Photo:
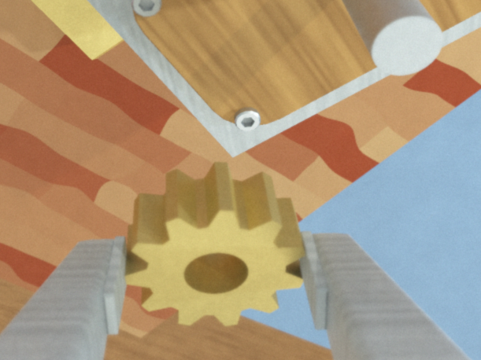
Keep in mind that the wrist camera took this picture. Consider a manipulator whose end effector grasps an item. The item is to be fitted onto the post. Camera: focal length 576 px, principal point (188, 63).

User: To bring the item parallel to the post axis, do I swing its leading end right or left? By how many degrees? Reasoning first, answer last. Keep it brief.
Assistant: Leading end at (211, 223)
10 mm back along its center line: (215, 271)
If it were straight, that would be at (215, 271)
The difference has a component of 0.7 px right
At about 6.01 px/mm, that's 0.7 / 6.01 = 0.1 mm
Its back end leans asin(0.1 / 10) = 1° that way, so its leading end points left
Answer: 1 degree right
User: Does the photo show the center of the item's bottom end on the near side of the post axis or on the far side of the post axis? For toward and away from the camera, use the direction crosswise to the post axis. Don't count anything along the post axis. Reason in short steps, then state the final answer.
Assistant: Leading end at (211, 223), post at (407, 46)
Gap along the axis ≈ 1.3 mm
Pushed straight on, it lands at (211, 218)
Its miss has a component of 118.3 px to the far side
Scale that way ≈ 4.53 px/mm
Offset = 118.3 / 4.53 = 26.1 mm
Answer: Far side
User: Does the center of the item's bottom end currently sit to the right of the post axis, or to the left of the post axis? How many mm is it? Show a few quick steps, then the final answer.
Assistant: Leading end at (211, 223), post at (407, 46)
Gap along the axis ≈ 1.3 mm
Pushed straight on, it lands at (211, 218)
Its miss has a component of 231.6 px left
Scale that way ≈ 6.21 px/mm
Offset = 231.6 / 6.21 = 37.3 mm
Answer: 37.3 mm left
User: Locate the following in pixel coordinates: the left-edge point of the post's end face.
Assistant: (372, 56)
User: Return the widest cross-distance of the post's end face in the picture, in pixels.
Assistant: 74
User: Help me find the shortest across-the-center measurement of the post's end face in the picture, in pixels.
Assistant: 55
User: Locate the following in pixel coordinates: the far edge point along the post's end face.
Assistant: (410, 73)
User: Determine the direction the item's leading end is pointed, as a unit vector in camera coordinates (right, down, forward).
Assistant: [-0.03, -0.55, 0.83]
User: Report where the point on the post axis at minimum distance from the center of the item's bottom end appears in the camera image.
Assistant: (410, 51)
